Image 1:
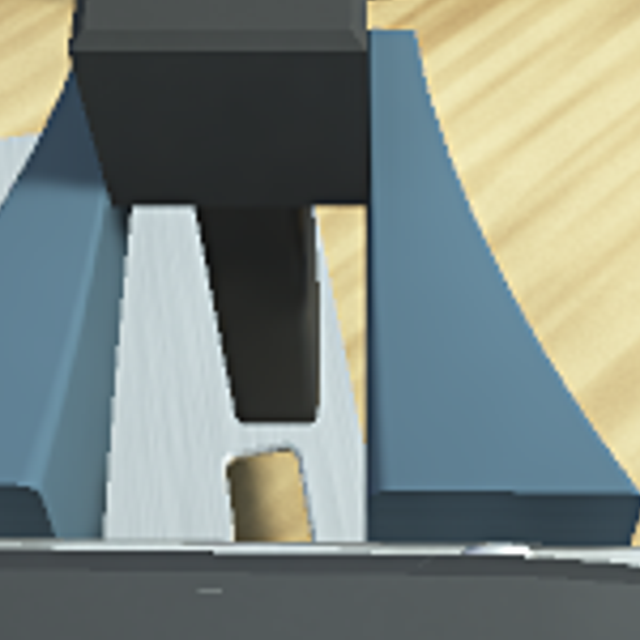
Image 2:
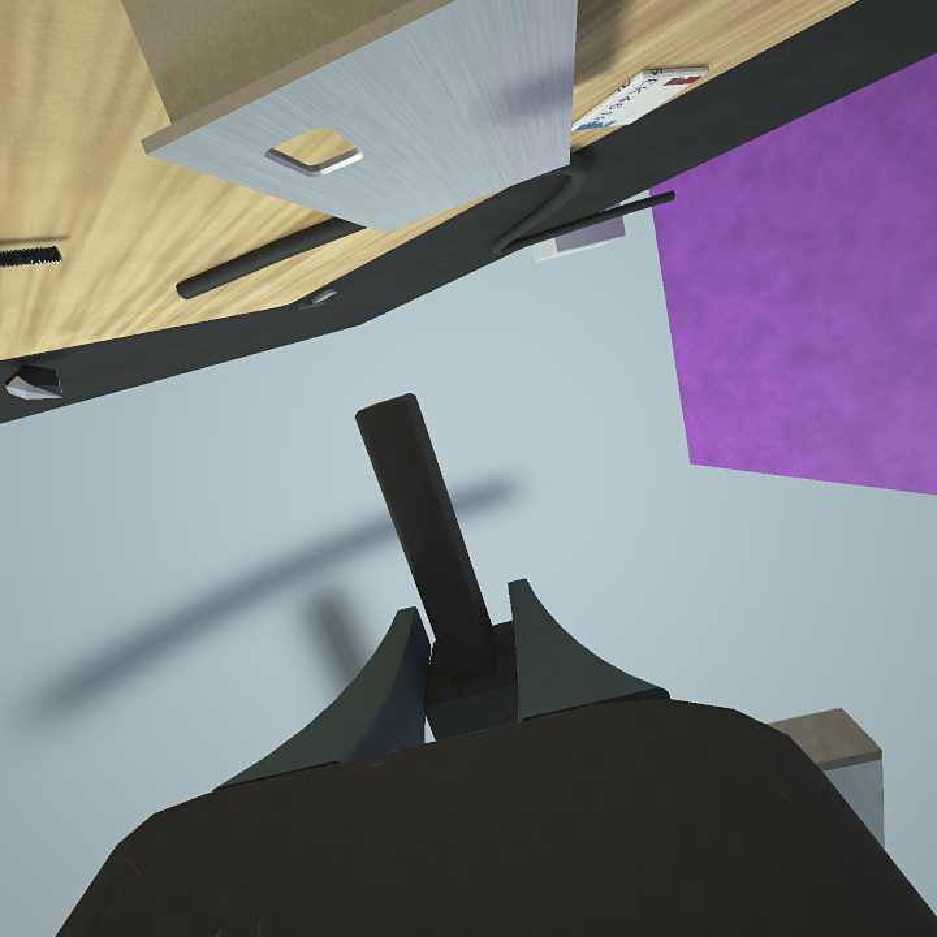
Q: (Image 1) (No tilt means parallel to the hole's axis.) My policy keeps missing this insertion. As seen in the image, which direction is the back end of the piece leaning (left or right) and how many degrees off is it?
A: Left, 2 degrees
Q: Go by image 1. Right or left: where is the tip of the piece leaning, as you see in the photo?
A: right
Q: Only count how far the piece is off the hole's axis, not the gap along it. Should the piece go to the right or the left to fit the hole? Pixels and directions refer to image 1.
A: It should go to the left.
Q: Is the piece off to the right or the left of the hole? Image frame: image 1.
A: It's off to the right.
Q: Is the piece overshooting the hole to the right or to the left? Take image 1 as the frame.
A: right
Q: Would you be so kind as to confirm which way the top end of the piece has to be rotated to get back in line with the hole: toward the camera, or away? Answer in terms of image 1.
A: Away
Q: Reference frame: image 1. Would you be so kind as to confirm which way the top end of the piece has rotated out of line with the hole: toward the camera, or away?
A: Toward
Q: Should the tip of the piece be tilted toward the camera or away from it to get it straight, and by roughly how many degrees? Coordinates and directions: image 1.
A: Toward the camera, 4°
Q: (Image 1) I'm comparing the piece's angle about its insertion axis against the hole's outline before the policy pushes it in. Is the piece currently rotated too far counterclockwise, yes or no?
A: No.
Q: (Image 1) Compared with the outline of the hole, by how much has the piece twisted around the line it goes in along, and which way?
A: Clockwise, 11°.
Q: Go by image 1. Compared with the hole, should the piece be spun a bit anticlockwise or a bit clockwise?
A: anticlockwise
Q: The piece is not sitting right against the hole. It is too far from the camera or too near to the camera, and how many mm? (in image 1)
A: Too near to the camera, by 0.6 mm.
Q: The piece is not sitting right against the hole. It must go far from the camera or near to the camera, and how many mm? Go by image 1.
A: Far from the camera, by 0.6 mm.
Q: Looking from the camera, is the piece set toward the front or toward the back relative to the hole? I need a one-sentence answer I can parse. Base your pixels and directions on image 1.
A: It is set toward the front.
